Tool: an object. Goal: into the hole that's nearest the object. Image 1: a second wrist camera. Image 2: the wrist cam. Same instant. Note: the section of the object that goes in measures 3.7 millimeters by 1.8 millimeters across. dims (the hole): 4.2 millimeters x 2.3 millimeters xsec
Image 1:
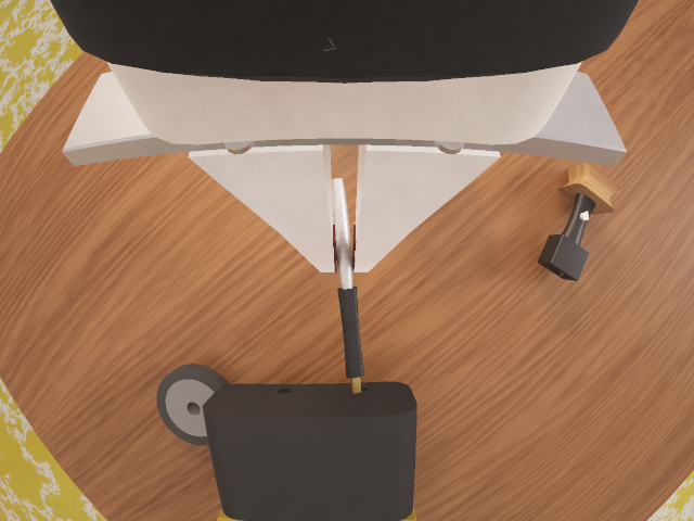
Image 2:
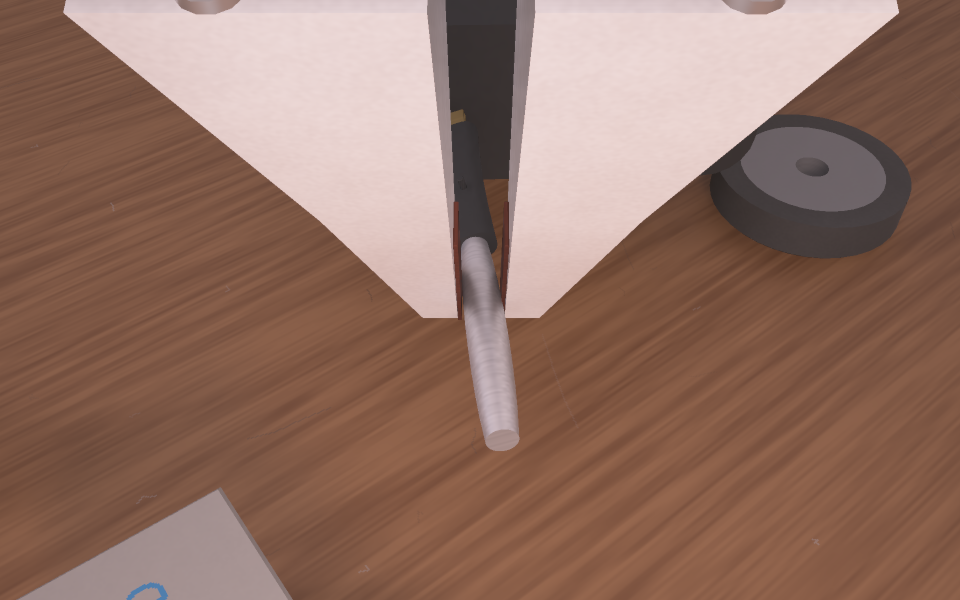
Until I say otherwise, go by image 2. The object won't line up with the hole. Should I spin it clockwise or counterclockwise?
Spin it 17° clockwise.

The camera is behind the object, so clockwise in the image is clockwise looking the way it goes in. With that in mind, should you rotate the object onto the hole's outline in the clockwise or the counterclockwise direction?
Rotate it in the clockwise direction.

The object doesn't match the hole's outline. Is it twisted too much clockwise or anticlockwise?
anticlockwise

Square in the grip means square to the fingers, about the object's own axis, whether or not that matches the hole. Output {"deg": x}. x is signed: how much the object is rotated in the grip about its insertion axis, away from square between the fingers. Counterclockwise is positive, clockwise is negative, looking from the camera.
{"deg": 17}

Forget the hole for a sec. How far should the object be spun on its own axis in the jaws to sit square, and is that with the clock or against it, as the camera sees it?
17 degrees with the clock

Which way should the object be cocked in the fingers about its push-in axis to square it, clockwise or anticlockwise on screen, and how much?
clockwise, 17°

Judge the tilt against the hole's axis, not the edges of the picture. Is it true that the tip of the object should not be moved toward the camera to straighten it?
No

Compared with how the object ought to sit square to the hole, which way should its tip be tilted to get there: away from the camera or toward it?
Toward it

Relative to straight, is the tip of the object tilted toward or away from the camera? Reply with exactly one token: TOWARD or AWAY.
AWAY

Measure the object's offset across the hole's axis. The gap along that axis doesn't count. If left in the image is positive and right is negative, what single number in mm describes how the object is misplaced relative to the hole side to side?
-2.5 mm

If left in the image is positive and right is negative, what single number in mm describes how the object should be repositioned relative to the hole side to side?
+2.5 mm

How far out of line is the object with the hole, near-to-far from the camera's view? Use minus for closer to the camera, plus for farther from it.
-9.7 mm

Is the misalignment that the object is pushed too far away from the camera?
No

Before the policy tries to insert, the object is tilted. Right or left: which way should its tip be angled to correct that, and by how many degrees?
Right, 3 degrees
